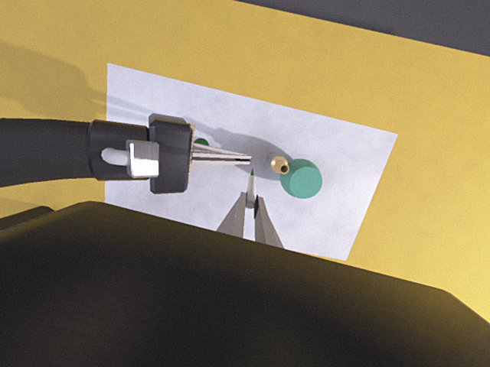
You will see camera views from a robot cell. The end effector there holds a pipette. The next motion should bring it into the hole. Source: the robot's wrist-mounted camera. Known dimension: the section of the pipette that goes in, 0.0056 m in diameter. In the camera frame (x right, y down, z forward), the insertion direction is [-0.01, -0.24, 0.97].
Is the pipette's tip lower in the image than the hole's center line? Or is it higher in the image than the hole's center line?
higher
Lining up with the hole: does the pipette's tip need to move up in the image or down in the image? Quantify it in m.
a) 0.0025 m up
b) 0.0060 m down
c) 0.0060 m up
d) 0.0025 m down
b
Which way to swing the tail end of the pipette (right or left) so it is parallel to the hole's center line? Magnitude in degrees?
right, 3 degrees
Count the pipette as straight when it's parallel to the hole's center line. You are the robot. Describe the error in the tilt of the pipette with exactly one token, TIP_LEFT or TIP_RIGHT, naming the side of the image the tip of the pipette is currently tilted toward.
TIP_RIGHT
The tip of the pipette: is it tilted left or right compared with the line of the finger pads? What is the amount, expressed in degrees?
0 degrees
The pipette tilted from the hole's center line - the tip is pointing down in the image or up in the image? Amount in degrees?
up, 6 degrees
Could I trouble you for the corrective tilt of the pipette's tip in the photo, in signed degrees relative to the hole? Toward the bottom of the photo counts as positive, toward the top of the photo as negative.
+6°
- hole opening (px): (284, 169)
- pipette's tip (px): (252, 168)
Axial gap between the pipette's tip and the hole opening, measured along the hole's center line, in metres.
Unclear from this far: about 0.0220 to 0.0510 m. A closer look would settle it.
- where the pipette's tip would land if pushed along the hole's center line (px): (252, 165)
